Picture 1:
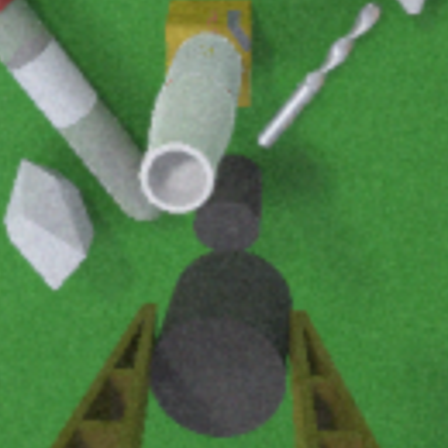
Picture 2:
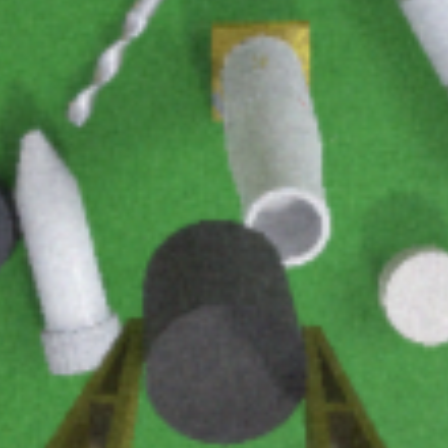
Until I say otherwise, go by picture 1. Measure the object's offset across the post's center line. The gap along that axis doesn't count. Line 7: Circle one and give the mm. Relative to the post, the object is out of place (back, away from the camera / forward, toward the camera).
Back, away from the camera, 6.5 mm
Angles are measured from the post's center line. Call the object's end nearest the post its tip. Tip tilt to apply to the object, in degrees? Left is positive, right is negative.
+2°
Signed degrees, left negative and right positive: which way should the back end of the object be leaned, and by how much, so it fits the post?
+2°
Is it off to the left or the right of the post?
right
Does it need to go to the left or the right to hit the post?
left
